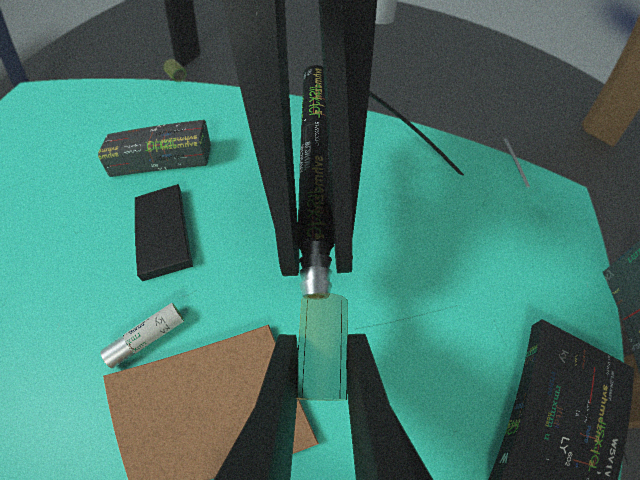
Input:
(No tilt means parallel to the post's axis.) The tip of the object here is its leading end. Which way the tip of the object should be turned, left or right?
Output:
It should be turned to the left.
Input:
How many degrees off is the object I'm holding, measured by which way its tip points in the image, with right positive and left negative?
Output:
3°
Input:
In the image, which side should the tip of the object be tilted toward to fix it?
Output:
Left
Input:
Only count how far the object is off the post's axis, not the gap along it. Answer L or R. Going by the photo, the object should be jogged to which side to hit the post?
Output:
L
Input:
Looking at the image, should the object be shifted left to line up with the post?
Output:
Yes
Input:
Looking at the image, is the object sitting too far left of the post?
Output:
No
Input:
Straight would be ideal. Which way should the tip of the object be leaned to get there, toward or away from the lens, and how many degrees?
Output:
Toward the lens, 7°
